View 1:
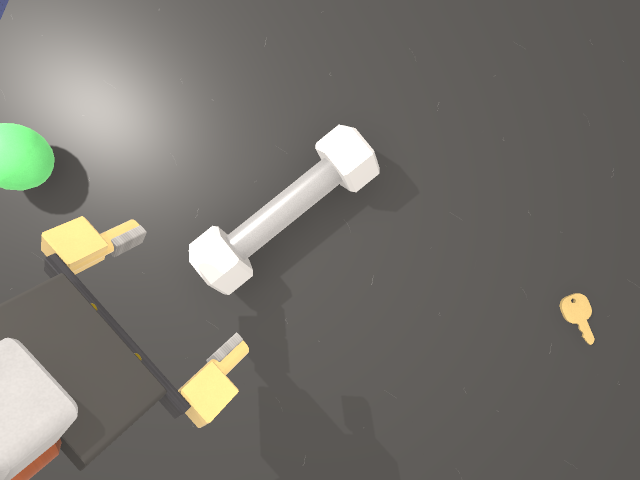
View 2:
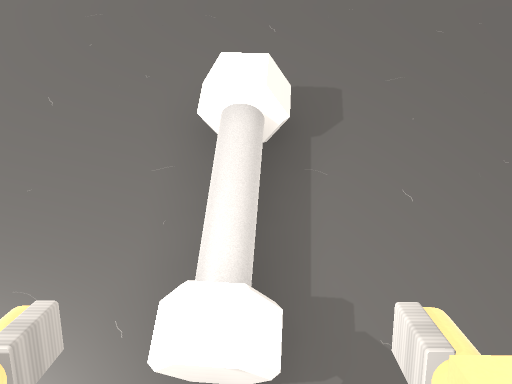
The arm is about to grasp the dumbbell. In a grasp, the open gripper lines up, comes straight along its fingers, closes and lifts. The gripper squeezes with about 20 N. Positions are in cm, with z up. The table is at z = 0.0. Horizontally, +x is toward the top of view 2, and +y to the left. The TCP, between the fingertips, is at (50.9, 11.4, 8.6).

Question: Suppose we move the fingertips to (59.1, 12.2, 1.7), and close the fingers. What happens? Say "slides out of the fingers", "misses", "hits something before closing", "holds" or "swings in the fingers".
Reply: holds

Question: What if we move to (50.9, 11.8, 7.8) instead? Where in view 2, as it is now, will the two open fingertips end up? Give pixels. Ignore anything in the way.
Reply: (62, 333) and (371, 335)

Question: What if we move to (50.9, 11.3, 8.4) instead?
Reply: (72, 328) and (396, 329)

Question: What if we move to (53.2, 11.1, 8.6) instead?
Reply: (92, 240) and (387, 240)

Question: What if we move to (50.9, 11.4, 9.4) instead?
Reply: (48, 316) and (401, 318)

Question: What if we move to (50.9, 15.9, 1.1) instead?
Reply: (30, 375) and (234, 376)
